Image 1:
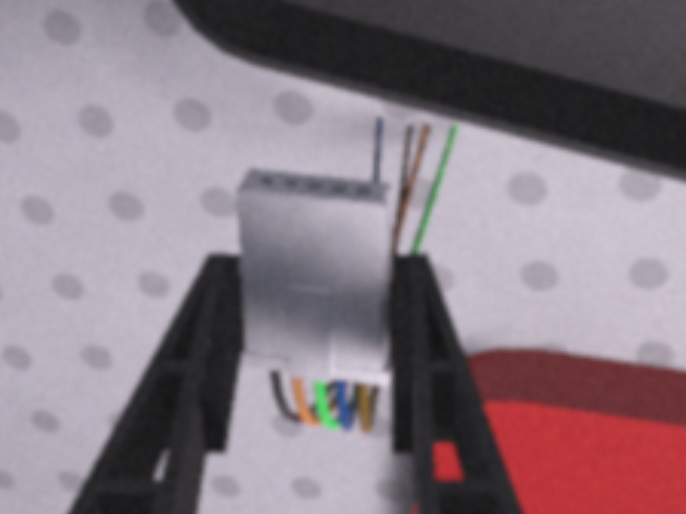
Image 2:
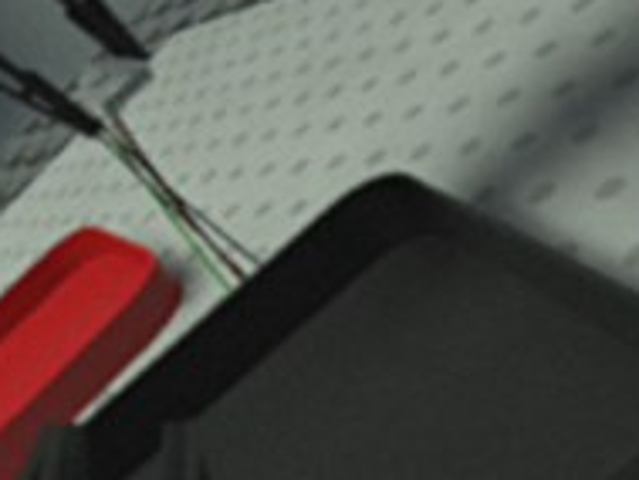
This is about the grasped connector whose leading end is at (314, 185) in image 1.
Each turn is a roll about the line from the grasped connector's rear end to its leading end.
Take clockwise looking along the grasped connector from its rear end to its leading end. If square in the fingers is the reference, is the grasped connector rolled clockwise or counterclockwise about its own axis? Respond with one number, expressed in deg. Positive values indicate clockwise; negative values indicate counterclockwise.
-11.0
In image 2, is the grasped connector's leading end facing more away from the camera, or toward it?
Toward
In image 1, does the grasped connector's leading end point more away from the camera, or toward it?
Toward
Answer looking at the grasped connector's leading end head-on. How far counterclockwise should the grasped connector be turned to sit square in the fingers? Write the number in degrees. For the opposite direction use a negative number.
11.0
